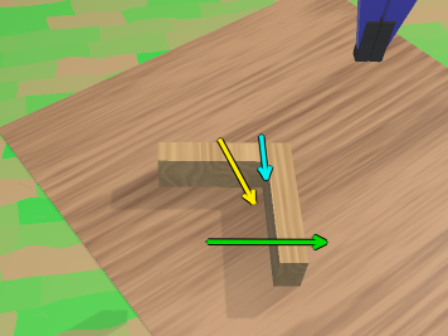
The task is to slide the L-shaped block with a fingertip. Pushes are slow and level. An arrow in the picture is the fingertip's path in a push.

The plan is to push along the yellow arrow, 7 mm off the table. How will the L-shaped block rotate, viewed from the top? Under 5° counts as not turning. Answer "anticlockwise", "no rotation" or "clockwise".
no rotation
